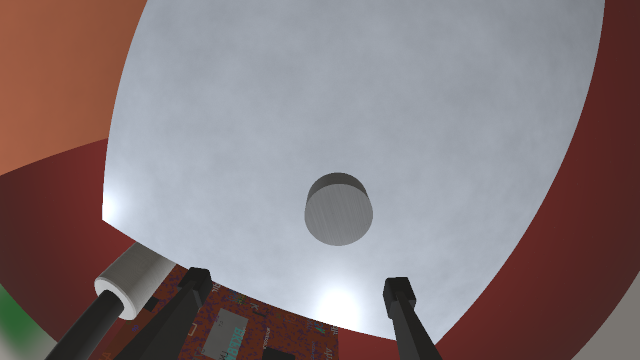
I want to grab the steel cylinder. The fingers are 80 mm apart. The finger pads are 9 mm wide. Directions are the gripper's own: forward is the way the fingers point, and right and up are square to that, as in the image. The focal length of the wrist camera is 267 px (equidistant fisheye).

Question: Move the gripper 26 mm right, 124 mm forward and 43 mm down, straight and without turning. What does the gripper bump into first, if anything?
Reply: Nothing
